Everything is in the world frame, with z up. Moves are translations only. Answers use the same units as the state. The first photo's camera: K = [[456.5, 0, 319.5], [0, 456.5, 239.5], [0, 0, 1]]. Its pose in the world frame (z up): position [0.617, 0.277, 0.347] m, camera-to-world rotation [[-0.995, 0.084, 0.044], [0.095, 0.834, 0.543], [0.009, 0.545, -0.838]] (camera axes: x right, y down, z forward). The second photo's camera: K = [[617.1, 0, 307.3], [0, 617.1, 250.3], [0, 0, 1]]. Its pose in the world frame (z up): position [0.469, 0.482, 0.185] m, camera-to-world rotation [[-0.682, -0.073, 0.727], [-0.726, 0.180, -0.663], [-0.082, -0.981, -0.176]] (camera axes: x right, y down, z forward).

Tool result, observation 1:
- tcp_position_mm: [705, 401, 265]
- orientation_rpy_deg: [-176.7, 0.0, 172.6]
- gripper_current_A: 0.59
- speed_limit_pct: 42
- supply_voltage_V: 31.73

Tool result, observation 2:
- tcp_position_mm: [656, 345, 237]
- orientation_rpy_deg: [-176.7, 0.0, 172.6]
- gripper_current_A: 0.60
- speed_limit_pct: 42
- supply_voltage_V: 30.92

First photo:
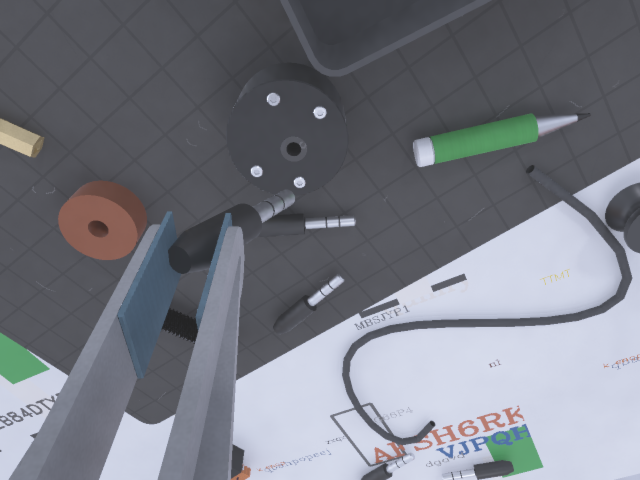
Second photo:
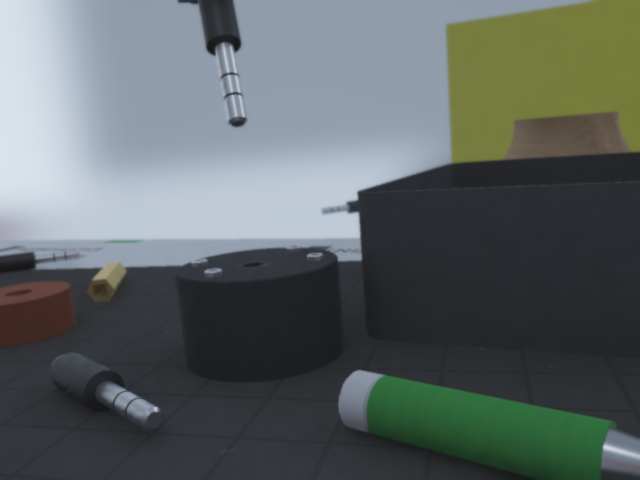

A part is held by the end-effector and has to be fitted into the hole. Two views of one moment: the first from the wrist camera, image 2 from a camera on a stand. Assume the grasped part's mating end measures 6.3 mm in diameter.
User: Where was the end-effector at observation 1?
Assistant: [705, 401, 265]
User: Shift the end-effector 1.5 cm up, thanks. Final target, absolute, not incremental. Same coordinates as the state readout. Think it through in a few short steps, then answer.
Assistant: Now at [656, 345, 237]
Move by [0, 0, 15]
x: 656 + 0 = 656
y: 345 + 0 = 345
z: 237 + 15 = 252
Final answer: [656, 345, 252]
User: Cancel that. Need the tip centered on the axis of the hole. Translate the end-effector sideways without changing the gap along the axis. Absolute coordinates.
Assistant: [656, 345, 237]
